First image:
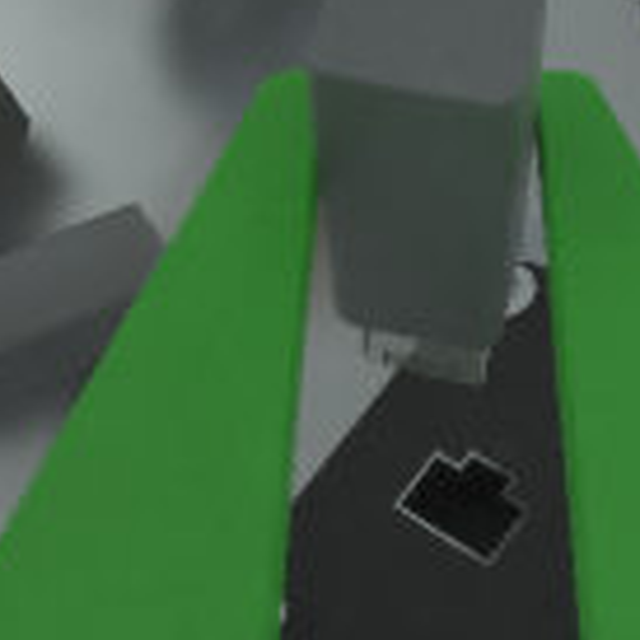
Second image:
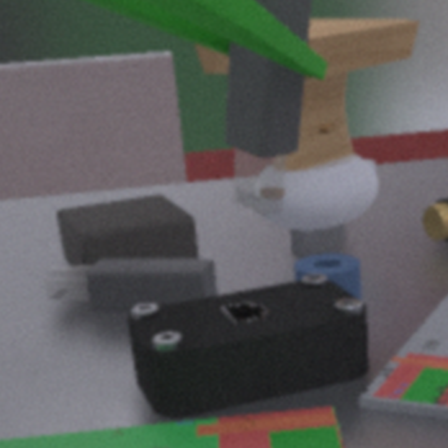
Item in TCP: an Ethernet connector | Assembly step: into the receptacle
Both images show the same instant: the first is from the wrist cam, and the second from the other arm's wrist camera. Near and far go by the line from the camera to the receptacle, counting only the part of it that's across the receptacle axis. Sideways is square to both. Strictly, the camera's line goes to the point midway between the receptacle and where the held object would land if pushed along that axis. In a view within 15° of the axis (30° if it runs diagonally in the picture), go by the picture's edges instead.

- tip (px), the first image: (429, 345)
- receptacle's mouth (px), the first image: (461, 507)
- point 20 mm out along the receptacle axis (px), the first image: (430, 449)
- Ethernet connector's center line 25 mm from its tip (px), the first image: (429, 220)
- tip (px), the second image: (256, 206)
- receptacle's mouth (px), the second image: (242, 312)
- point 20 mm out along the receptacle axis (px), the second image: (235, 237)
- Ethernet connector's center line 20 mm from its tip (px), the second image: (262, 127)
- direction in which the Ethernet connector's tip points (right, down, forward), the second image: [-0.11, 0.86, 0.50]
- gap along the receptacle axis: 26.0 mm
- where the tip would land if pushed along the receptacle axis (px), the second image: (265, 302)
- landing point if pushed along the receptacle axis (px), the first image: (469, 434)

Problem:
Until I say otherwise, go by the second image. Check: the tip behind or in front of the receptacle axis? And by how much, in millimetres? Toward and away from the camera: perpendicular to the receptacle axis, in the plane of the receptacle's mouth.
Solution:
6.5 mm behind

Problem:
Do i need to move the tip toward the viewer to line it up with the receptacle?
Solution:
yes

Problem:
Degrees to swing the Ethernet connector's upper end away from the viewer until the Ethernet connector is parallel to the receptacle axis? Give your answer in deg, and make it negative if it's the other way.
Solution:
5

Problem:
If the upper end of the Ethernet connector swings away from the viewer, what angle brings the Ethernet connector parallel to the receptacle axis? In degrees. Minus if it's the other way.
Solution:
5

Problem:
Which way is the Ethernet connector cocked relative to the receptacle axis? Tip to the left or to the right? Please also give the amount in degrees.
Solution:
9° left

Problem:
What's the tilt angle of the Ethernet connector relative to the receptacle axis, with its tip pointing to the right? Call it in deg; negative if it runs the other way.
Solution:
-9

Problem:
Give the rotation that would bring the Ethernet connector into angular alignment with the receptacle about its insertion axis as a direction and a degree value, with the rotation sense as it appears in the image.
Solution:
clockwise 24 deg

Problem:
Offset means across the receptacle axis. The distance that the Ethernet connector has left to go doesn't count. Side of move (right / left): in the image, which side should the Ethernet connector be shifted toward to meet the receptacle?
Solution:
Left

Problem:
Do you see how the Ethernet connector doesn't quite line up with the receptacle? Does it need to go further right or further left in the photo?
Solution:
It needs to go further left.

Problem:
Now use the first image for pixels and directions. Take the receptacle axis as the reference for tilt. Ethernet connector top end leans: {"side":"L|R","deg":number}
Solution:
{"side":"R","deg":10}
